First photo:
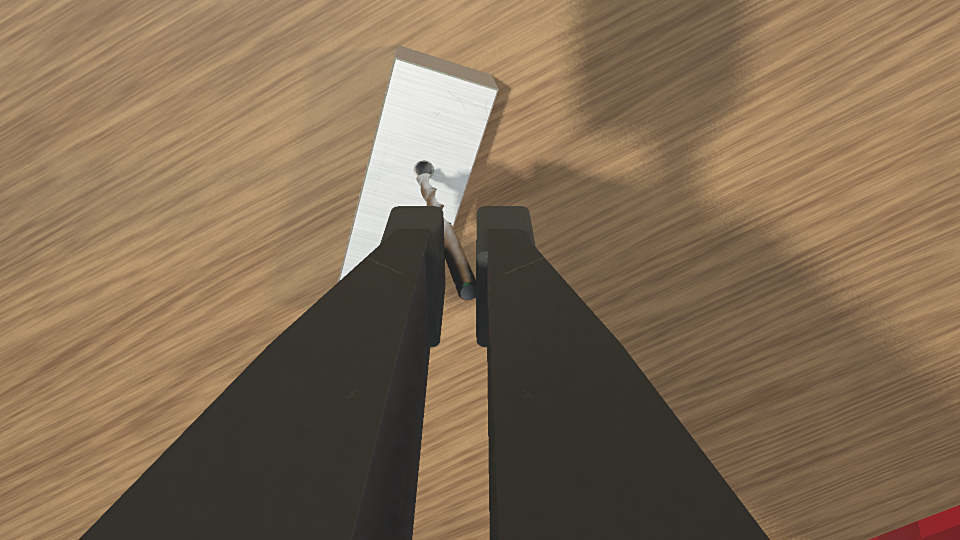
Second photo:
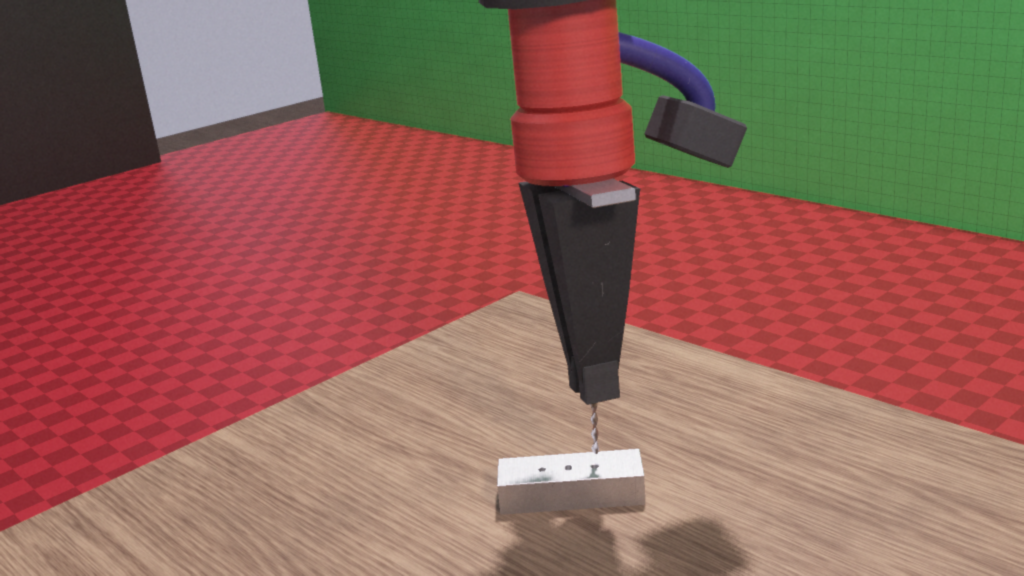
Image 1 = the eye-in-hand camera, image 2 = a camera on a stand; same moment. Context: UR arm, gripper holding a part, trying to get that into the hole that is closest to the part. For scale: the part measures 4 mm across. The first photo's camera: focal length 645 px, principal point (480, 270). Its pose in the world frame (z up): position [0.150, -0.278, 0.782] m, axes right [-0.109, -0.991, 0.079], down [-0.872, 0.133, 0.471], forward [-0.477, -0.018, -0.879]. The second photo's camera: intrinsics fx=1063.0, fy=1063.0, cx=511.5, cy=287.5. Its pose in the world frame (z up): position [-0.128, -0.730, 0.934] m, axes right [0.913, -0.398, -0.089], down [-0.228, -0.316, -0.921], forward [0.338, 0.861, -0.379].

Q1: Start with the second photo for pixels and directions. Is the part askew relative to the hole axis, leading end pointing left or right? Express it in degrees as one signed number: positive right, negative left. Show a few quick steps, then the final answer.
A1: Leading end at (595, 452)
30 mm back along its center line: (593, 409)
If it were straight, that would be at (592, 405)
The difference has a component of 1.4 px right
At about 1.85 px/mm, that's 1.4 / 1.85 = 0.8 mm
Its tail end leans asin(0.8 / 30) = 2° that way, so its leading end points left
Answer: -2
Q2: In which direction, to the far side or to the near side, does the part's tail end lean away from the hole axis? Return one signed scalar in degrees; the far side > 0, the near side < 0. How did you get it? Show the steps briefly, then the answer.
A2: If it were straight, the part would be seen about 59° from end-on
It's seen about 51° from end-on
Its tail end leans 59 - 51 = 8° to the near side, so its leading end points to the far side
Answer: -8
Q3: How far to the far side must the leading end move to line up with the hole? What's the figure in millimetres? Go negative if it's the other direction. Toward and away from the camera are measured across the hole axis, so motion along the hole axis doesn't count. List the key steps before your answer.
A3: The second photo: leading end at (595, 452), hole at (594, 465)
The first photo: leading end at (423, 177), hole at (423, 170)
Let g be the gap along the axis, d the offset away from the second photo's camera, and s the offset to the right in the second photo
s ≈ 0.9 mm
In the second photo it looks 7.2 mm out along the axis: 0.85 g + 0.53 d = 7.2
In the first photo it looks -0.1 mm across the axis (right is positive): -0.95 d + 0.3 s = -0.1
Solving: g = 8.2 mm, d = 0.4 mm
Answer: -0.4
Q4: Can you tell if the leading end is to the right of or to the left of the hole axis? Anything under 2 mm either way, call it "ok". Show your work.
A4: Leading end at (595, 452), hole at (594, 465)
Gap along the axis ≈ 8.2 mm
Pushed straight in, it lands at (596, 465)
Its miss has a component of 1.6 px right
Scale that way ≈ 1.8 px/mm
Offset = 1.6 / 1.8 = 0.9 mm
Answer: ok
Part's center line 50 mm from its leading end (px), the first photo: (460, 269)
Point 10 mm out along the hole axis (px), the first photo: (424, 183)
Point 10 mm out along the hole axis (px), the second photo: (593, 450)
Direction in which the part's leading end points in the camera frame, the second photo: [0.07, 0.86, 0.50]
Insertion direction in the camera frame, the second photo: [0.09, 0.92, 0.38]
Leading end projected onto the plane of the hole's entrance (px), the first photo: (423, 166)
